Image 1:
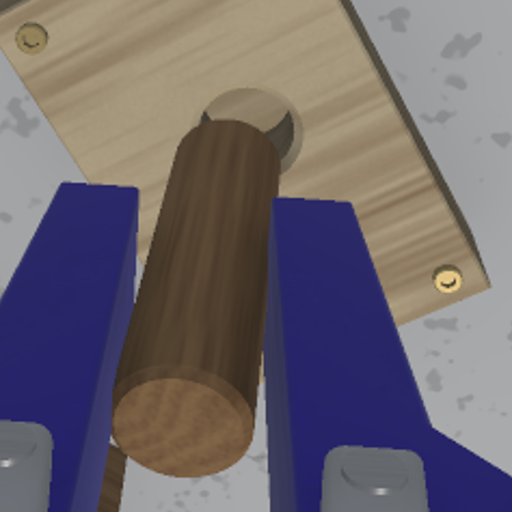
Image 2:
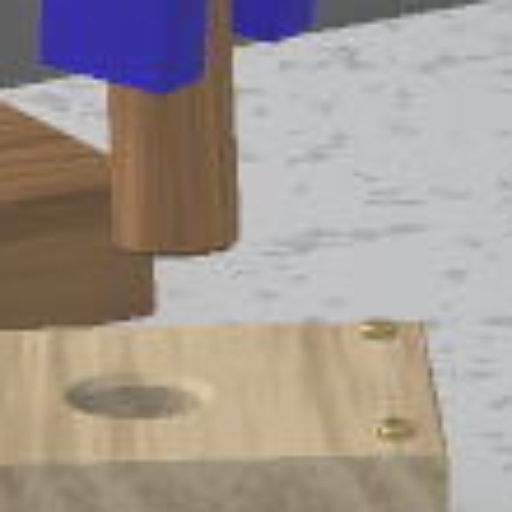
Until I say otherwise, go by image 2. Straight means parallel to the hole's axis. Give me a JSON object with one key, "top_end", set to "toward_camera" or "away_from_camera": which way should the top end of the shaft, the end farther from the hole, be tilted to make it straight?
{"top_end": "toward_camera"}

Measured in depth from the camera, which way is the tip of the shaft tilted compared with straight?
Toward the camera

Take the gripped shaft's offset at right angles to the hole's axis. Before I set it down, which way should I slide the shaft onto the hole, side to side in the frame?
Left

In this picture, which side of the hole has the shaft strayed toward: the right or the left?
It has strayed toward the right.
